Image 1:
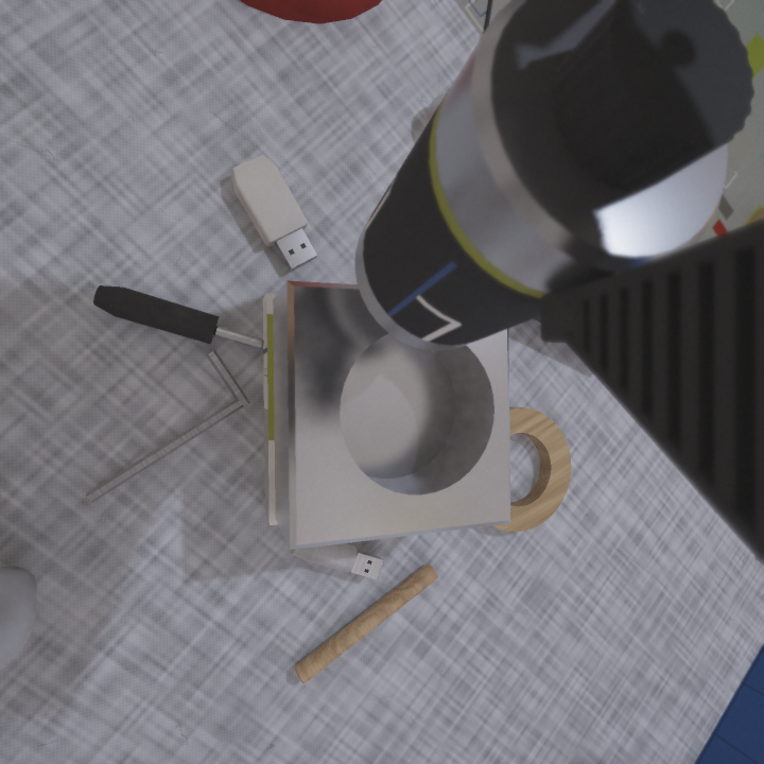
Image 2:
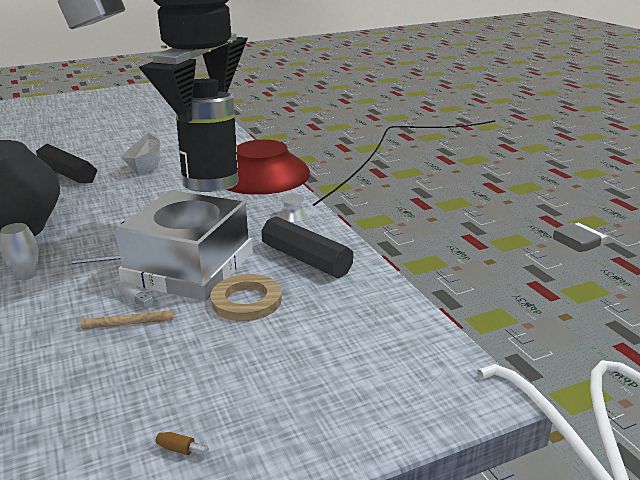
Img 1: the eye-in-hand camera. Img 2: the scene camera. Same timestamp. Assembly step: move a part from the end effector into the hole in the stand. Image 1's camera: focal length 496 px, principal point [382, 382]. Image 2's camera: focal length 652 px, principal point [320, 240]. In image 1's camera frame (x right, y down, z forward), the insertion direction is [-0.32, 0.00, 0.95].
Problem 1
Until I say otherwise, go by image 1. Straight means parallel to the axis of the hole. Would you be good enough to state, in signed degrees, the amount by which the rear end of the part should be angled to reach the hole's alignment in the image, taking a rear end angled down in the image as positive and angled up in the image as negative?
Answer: +6°
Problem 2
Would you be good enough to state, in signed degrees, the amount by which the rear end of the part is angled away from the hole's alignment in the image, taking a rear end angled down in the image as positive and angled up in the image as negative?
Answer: -6°
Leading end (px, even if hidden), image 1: [431, 273]
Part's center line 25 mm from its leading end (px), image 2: [208, 156]
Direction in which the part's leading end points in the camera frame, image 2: [0.01, 0.93, 0.37]
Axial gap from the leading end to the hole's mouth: 9.4 mm
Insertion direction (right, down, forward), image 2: [0.02, 0.88, 0.47]
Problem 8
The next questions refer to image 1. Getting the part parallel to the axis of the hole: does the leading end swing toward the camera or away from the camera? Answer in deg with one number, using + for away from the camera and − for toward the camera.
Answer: -1
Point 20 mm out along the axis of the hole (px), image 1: [449, 414]
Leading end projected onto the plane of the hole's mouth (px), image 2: [211, 194]
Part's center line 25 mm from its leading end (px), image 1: [468, 242]
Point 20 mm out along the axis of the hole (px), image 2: [184, 191]
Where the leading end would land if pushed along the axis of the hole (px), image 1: [418, 279]
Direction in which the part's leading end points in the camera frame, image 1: [-0.28, 0.11, 0.95]
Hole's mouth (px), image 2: [186, 214]
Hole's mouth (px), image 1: [421, 411]
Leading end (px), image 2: [210, 184]
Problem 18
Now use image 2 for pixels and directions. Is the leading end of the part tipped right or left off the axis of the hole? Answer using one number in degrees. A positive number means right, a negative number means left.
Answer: -1
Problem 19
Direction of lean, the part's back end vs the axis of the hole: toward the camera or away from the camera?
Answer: Away
